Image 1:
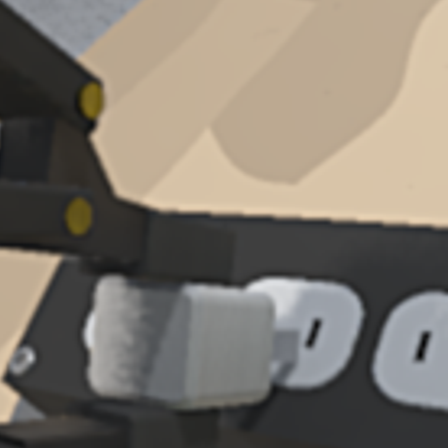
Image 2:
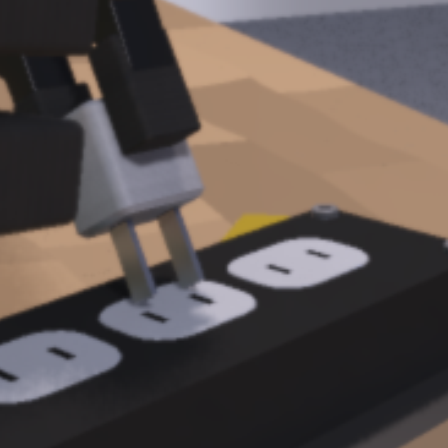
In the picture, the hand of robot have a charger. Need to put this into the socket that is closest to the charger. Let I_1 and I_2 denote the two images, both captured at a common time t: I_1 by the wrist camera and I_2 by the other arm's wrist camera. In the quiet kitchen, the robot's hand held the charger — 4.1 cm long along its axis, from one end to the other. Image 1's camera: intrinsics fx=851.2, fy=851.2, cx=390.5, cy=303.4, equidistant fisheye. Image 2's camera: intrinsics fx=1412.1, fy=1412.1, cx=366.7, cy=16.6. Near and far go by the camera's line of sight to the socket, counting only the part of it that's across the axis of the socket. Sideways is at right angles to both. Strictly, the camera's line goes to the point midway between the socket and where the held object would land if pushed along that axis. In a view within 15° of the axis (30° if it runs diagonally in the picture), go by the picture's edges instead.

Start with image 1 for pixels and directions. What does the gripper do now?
Tilt the charger's upper end 24° to the right and 19° further from the camera, pivoting on its leading end. Shift the charger 4 mm to the right and 1 mm further from the camera. Then slide it straight in.
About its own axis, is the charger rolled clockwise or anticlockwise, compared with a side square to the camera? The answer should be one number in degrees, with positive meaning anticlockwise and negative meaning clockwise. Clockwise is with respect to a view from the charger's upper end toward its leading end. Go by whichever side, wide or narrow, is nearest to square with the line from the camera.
-6
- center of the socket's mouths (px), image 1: (285, 330)
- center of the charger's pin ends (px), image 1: (269, 341)
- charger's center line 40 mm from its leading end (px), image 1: (142, 341)
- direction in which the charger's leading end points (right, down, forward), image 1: [0.39, 0.04, 0.92]
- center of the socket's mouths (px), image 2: (178, 307)
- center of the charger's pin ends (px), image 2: (170, 292)
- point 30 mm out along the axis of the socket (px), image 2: (174, 164)
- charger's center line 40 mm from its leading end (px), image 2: (106, 112)
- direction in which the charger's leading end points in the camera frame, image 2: [0.36, 0.91, -0.20]
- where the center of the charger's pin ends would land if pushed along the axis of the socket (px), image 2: (170, 301)
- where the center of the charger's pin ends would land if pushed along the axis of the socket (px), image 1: (272, 346)
